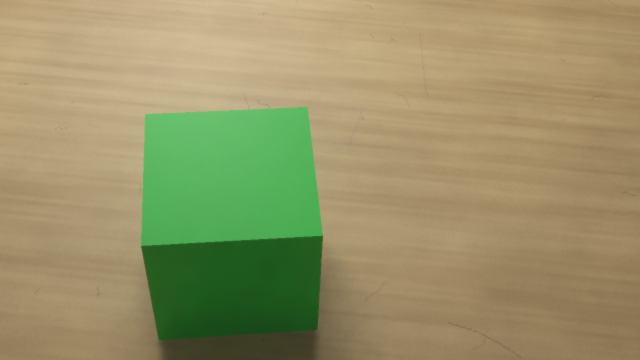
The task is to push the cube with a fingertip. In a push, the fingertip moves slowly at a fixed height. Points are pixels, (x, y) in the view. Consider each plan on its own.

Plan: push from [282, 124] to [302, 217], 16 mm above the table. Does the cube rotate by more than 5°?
Yes

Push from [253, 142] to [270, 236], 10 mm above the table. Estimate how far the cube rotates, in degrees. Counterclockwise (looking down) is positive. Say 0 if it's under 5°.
-16

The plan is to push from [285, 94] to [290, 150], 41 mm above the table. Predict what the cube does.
It slides, and turns clockwise by about 15° (seen from above).
